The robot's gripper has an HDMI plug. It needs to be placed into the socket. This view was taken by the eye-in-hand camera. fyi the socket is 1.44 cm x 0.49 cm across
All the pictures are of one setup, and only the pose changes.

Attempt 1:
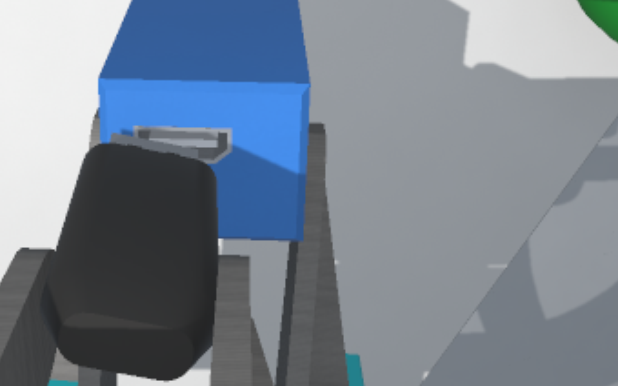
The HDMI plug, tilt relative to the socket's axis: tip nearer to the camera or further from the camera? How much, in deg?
3° further

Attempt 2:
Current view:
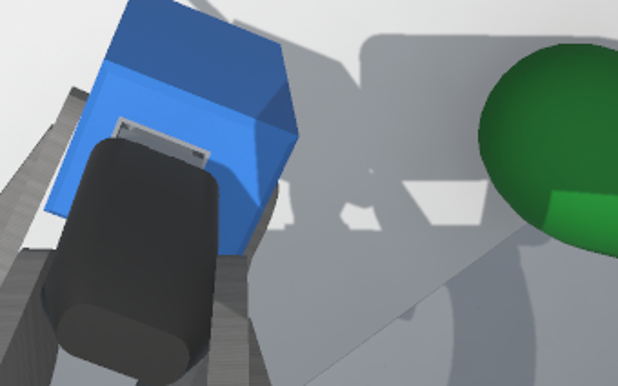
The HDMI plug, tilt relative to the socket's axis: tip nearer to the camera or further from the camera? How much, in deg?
0°

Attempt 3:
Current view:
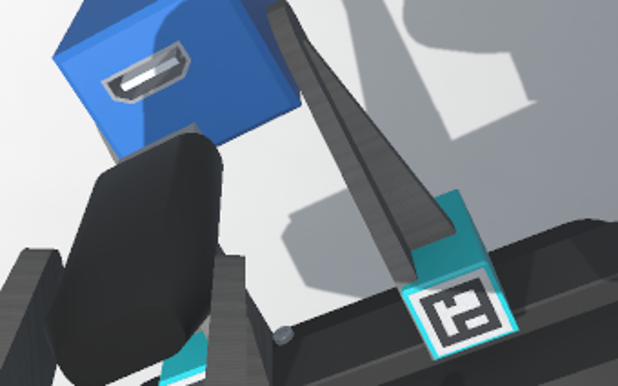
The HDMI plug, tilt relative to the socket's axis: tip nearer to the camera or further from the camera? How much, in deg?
3° further

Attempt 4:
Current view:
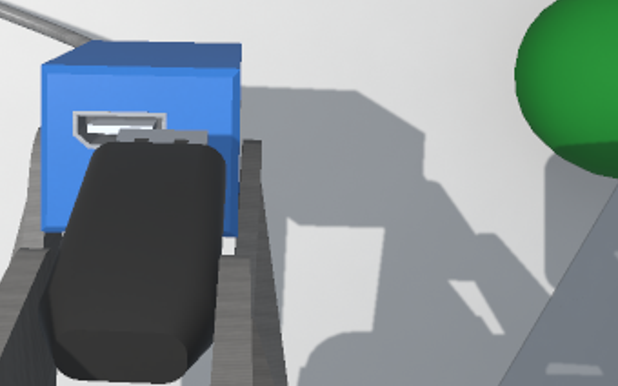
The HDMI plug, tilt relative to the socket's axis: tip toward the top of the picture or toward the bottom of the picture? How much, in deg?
16° up
